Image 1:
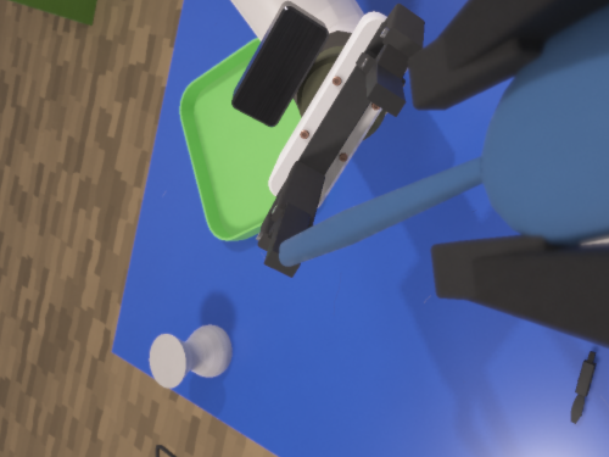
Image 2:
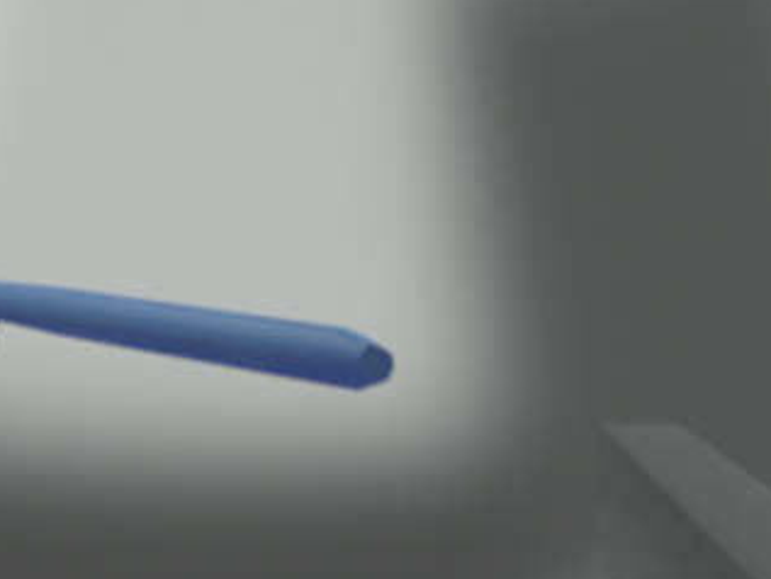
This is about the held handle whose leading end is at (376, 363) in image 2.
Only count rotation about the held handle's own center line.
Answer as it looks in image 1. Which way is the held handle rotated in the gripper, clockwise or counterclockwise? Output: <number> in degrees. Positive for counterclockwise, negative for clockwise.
-10

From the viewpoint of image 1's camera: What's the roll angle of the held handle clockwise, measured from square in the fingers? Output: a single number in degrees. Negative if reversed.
10

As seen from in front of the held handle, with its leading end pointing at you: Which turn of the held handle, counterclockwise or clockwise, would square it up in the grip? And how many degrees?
Clockwise, 10°

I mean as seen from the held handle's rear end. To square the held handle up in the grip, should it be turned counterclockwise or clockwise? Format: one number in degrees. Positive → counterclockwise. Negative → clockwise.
10
